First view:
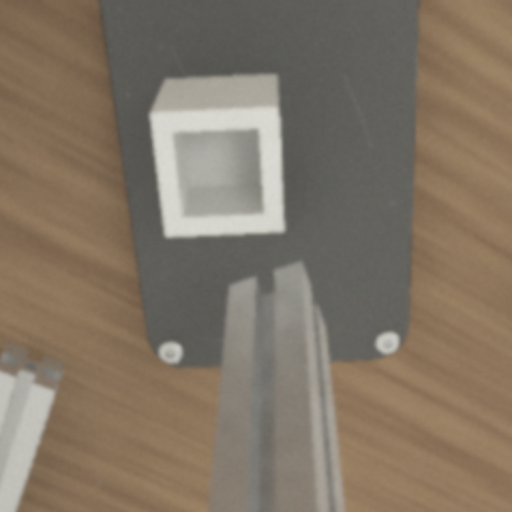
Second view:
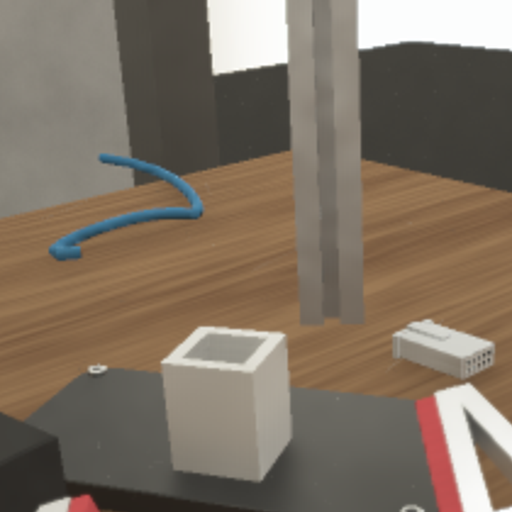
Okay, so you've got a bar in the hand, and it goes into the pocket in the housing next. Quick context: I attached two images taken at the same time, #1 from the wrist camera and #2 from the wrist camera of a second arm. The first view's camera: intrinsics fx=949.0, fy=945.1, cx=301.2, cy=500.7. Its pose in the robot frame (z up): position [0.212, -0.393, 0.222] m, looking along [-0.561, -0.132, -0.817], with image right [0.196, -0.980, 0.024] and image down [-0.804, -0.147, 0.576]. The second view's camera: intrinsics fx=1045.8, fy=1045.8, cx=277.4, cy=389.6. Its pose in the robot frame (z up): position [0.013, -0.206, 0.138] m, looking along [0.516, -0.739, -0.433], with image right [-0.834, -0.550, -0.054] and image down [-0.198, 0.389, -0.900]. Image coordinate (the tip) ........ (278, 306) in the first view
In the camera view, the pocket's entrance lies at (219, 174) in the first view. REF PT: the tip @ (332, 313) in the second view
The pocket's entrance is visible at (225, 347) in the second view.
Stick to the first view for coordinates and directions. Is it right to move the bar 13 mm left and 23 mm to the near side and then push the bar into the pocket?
Not yet. Turn the bar 17° clockwise, as seen from its tail end. Then make that move, and slide it straight in.
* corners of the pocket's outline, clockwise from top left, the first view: (172, 131), (259, 128), (264, 214), (181, 218)
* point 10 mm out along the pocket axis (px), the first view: (216, 190)
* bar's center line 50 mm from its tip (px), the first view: (279, 436)
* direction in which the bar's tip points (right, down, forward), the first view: [-0.02, -0.58, 0.82]
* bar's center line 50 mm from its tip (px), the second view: (325, 102)
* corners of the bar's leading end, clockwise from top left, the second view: (302, 303), (363, 301), (364, 324), (300, 326)
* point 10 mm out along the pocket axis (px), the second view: (222, 309)
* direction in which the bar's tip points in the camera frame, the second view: [0.05, 0.90, 0.43]
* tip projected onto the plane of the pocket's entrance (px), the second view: (333, 340)
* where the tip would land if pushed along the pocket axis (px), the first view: (278, 292)
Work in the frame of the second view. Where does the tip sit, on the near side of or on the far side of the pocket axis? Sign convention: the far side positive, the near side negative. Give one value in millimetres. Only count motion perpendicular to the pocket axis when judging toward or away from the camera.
0
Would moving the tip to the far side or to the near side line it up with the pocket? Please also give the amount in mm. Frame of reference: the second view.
0 mm
